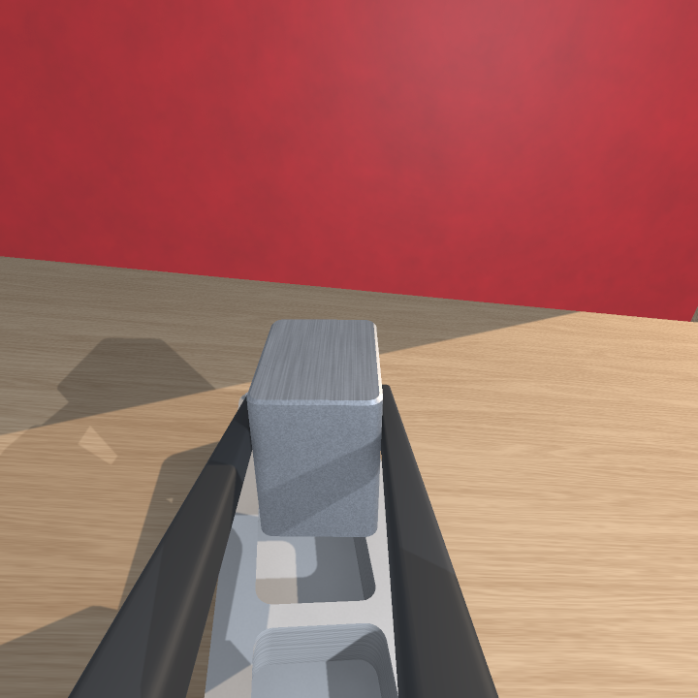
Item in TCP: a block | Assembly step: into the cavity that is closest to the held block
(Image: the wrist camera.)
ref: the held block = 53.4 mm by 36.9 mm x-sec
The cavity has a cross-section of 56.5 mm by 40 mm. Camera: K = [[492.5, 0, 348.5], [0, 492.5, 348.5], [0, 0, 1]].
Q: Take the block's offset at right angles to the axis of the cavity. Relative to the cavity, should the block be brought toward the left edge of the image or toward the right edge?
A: It should be brought toward the left edge.
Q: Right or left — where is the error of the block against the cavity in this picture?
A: Right
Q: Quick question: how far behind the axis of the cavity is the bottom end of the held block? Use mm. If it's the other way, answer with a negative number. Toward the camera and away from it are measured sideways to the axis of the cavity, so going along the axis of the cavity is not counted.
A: 4.0
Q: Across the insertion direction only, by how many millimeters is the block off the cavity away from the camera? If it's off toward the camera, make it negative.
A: +4.0 mm
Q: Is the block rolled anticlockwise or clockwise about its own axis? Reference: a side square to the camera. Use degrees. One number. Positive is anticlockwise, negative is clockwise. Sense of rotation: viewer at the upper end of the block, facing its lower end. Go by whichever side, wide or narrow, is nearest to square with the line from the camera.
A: -4.3
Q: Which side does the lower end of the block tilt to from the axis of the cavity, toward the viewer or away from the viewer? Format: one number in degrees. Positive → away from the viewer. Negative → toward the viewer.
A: 1.4
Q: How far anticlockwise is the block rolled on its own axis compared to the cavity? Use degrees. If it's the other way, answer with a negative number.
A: -8.1
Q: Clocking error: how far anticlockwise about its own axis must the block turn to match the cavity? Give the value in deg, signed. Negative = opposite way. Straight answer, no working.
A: 8.1
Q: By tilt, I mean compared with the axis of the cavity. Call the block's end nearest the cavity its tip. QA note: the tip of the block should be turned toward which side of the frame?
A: Left
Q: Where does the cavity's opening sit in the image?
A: (312, 533)
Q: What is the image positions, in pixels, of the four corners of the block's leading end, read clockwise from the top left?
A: (283, 434), (370, 434), (374, 536), (262, 535)
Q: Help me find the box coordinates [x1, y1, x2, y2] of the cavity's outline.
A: [254, 480, 378, 605]
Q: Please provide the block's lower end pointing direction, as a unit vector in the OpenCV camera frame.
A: [0.00, 0.88, 0.47]
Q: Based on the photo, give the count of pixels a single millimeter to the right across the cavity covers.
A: 2.7
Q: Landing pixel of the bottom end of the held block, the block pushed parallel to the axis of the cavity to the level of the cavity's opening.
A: (317, 525)
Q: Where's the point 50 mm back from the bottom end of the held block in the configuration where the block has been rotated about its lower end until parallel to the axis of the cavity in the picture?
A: (338, 355)
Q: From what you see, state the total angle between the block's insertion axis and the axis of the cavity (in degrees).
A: 6.9°
